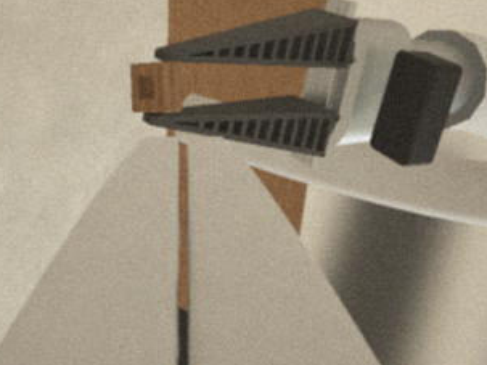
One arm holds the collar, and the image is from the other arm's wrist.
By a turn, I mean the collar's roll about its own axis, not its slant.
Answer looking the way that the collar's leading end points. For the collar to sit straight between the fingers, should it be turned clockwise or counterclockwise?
Counterclockwise
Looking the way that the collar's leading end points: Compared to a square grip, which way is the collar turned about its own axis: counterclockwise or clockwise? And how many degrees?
19° clockwise
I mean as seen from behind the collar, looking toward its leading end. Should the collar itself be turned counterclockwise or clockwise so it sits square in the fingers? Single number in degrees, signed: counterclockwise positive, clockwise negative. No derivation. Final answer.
19
